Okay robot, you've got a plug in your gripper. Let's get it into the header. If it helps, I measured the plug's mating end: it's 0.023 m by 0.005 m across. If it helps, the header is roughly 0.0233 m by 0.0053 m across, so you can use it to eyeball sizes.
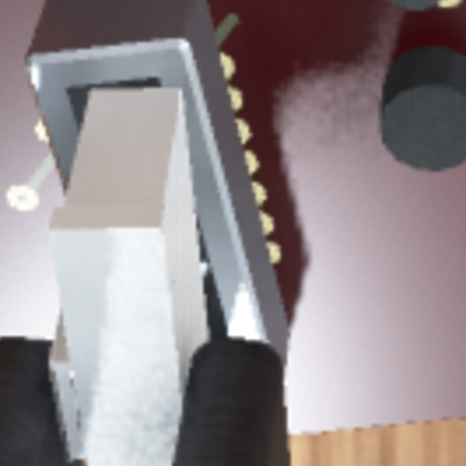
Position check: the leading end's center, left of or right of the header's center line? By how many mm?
0 mm

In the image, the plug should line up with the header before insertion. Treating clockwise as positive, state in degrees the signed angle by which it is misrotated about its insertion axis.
+8°

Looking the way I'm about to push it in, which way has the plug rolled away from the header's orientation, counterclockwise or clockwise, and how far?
Clockwise, 8°.

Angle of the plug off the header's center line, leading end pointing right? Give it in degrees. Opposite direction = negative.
-2

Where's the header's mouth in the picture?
(160, 247)

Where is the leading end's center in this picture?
(157, 251)

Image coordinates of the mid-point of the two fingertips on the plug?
(140, 396)

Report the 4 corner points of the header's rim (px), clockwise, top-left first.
(65, 87), (158, 76), (245, 389), (162, 397)

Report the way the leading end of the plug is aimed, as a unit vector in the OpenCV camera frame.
[-0.04, -0.59, 0.81]

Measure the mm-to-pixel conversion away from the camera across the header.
13.3

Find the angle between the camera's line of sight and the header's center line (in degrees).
39

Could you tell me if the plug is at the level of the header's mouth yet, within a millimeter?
yes

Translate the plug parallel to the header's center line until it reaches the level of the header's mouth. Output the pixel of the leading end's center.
(158, 247)

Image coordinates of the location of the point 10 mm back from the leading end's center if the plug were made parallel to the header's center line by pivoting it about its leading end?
(132, 363)
